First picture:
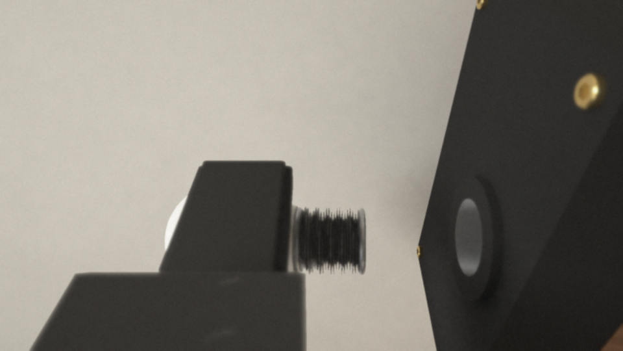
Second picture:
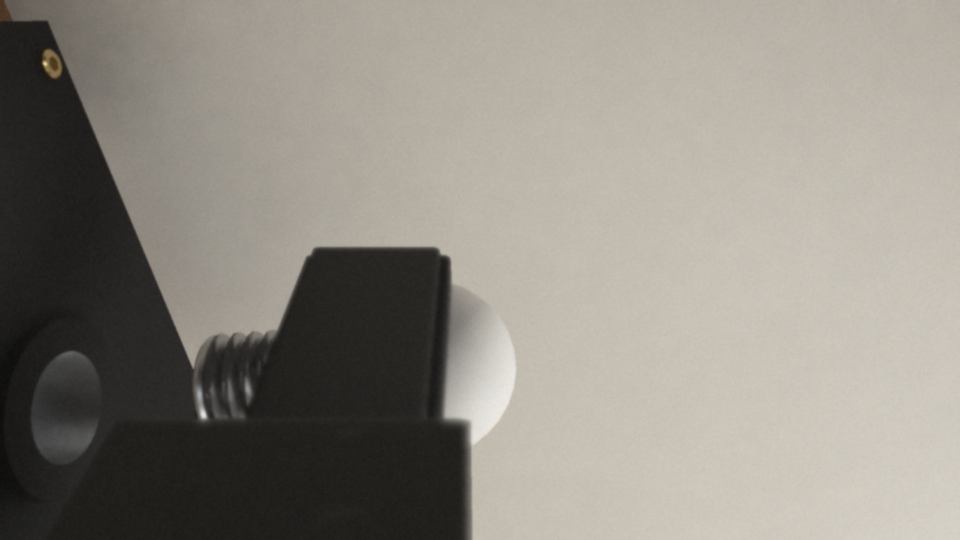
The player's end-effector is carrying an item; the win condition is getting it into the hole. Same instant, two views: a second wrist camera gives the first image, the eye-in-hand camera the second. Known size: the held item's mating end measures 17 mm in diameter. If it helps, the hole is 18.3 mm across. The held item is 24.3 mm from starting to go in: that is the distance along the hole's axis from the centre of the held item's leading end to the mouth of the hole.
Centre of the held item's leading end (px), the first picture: (364, 241)
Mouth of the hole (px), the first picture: (467, 236)
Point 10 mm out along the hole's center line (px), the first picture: (425, 234)
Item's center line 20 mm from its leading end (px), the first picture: (284, 239)
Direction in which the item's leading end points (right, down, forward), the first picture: [1.00, 0.01, -0.08]
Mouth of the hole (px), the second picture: (69, 407)
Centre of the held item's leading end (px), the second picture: (213, 384)
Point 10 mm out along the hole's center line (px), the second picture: (131, 403)
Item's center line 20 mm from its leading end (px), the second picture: (335, 374)
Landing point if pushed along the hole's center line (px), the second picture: (61, 392)
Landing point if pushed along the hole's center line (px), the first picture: (463, 245)
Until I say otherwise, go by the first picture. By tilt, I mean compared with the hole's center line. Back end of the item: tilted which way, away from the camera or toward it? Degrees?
Away from the camera, 2°
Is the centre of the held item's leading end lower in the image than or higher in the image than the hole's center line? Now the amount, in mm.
Lower, 2.2 mm
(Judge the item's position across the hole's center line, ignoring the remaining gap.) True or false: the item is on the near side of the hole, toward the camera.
False
